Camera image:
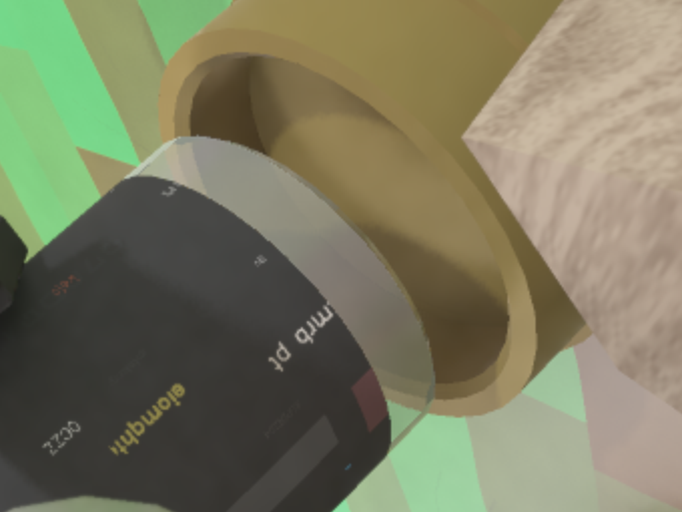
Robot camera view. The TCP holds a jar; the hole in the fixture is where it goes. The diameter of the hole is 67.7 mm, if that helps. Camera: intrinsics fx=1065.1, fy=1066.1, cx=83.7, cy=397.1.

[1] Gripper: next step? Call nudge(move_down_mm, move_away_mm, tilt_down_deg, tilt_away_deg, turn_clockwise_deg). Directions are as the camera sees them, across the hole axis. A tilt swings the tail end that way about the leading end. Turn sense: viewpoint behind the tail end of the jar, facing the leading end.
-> nudge(-1.2, 0.5, 0, 0, 0)

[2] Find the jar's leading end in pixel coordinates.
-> (287, 284)

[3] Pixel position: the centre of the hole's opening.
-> (326, 238)

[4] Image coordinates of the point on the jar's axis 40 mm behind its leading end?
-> (116, 445)

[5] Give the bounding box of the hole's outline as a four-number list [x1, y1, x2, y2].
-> [182, 65, 500, 390]

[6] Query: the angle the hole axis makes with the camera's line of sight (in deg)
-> 62 deg

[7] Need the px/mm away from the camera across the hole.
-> 2.9

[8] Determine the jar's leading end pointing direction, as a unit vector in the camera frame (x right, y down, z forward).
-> [0.72, -0.66, 0.23]

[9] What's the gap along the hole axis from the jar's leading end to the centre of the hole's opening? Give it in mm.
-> 11.0 mm

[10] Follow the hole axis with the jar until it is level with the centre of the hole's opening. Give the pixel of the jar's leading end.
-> (332, 243)

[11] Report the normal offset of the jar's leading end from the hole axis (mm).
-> 1.3 mm
